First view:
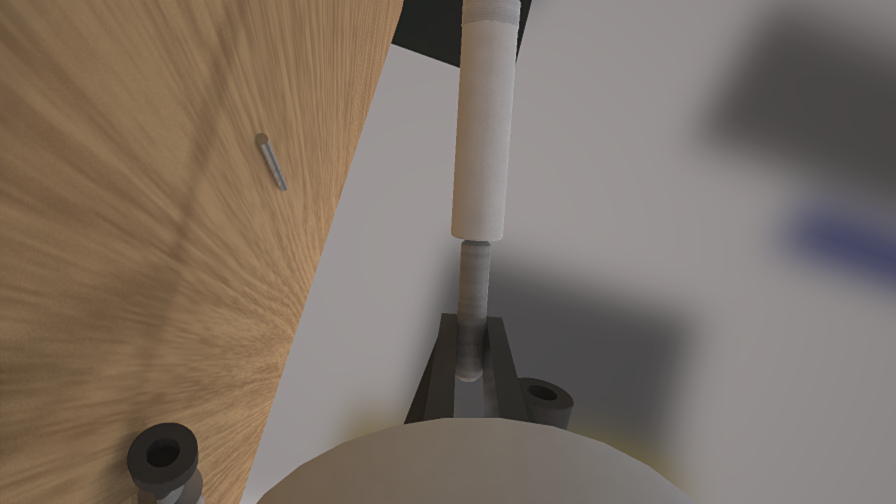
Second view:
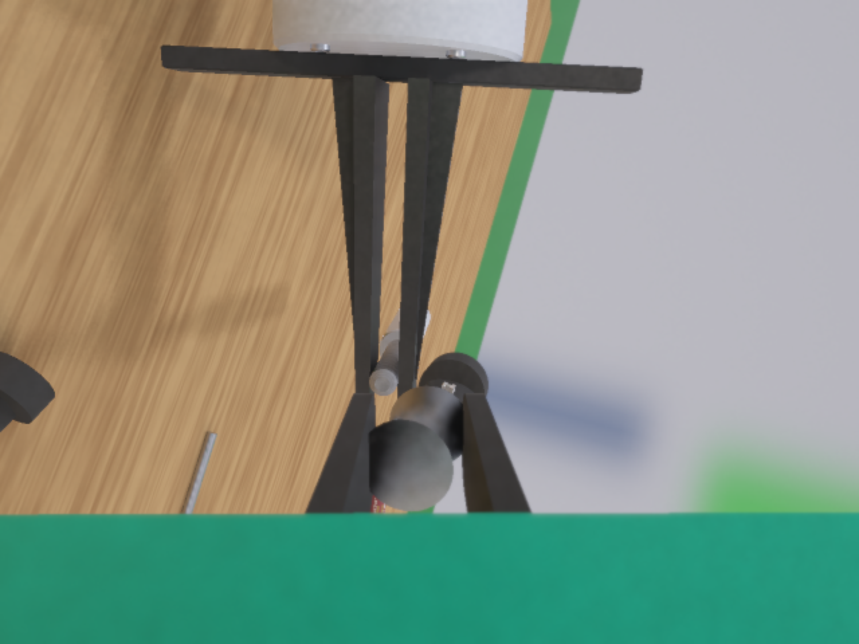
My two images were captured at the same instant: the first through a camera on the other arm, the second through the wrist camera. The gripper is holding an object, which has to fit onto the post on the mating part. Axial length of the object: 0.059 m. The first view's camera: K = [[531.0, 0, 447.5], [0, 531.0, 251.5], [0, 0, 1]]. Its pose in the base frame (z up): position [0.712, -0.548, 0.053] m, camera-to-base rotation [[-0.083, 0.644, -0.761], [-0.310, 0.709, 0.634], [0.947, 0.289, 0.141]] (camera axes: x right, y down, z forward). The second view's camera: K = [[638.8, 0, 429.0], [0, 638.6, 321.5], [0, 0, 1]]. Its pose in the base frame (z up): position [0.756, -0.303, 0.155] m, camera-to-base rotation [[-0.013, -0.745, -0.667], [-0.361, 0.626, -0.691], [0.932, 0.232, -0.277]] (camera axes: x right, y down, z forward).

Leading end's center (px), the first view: (542, 392)
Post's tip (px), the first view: (467, 378)
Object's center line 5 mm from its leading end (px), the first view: (537, 407)
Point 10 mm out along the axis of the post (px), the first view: (465, 409)
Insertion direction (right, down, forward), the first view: [0.05, -0.98, -0.18]
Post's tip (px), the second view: (382, 384)
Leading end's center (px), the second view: (456, 383)
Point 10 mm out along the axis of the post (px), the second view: (377, 394)
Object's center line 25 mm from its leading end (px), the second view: (438, 411)
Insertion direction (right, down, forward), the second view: [0.06, -0.20, 0.98]
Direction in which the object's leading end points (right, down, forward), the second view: [0.22, -0.21, 0.95]
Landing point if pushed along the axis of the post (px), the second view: (456, 381)
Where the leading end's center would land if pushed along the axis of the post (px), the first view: (542, 387)
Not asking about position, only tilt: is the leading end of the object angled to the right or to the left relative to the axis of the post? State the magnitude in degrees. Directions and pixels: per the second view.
8.8 degrees right
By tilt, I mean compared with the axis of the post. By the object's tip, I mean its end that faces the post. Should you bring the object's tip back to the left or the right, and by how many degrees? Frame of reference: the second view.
The left, 8.8°
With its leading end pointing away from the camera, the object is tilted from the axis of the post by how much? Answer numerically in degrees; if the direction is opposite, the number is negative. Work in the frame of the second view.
-3.0
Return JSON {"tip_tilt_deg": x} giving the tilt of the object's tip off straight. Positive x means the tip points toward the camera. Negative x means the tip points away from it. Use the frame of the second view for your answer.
{"tip_tilt_deg": 3.0}
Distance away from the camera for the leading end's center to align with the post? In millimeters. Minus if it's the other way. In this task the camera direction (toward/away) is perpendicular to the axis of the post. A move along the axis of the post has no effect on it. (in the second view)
+7
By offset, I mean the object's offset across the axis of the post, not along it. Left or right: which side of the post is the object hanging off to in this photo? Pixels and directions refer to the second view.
right
